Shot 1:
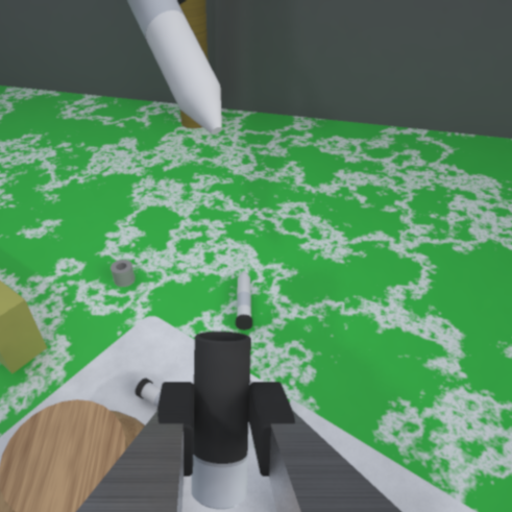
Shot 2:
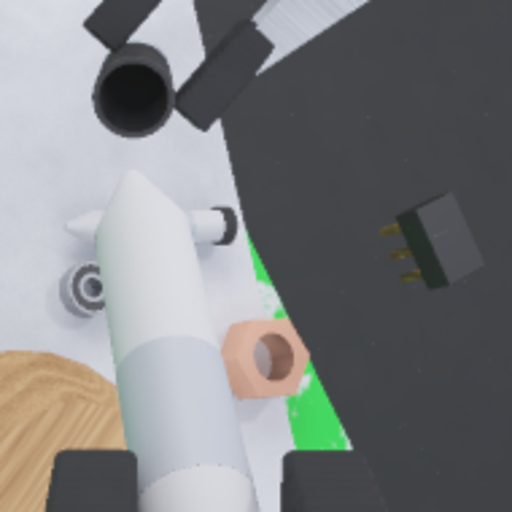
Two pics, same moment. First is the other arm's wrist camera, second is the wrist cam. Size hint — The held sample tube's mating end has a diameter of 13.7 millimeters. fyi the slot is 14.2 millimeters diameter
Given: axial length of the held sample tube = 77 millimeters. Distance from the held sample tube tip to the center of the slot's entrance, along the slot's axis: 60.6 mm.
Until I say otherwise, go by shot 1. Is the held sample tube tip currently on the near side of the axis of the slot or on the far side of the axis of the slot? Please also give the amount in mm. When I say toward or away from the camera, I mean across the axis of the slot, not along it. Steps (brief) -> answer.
Tip at (216, 130), slot at (222, 336)
Gap along the axis ≈ 60.6 mm
Pushed straight in, it lands at (211, 334)
Its miss has a component of 1.8 px to the far side
Scale that way ≈ 0.64 px/mm
Offset = 1.8 / 0.64 = 2.8 mm
So: Far side, 2.8 mm

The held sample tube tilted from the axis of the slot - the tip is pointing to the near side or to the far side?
Near side

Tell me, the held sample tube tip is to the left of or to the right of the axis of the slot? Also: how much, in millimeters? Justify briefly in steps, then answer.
Tip at (216, 130), slot at (222, 336)
Gap along the axis ≈ 60.6 mm
Pushed straight in, it lands at (211, 334)
Its miss has a component of 11.3 px left
Scale that way ≈ 3.32 px/mm
Offset = 11.3 / 3.32 = 3.4 mm
So: Left, 3.4 mm

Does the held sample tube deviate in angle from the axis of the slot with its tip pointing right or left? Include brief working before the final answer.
Tip at (216, 130)
30 mm back along its center line: (176, 50)
If it were straight, that would be at (219, 24)
The difference has a component of 43.6 px left
At about 3.34 px/mm, that's 43.6 / 3.34 = 13.1 mm
Its rear end leans asin(13.1 / 30) = 26° that way, so its tip points right
So: Right
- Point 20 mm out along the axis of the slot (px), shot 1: (224, 269)
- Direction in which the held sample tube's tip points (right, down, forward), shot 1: [0.40, 0.89, -0.19]
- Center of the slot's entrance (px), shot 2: (133, 97)
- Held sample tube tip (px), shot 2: (131, 178)
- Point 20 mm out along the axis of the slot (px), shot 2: (132, 111)
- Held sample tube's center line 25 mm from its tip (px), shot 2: (155, 297)
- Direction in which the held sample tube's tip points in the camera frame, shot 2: [-0.13, -0.63, 0.77]
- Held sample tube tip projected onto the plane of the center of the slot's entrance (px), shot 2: (135, 119)
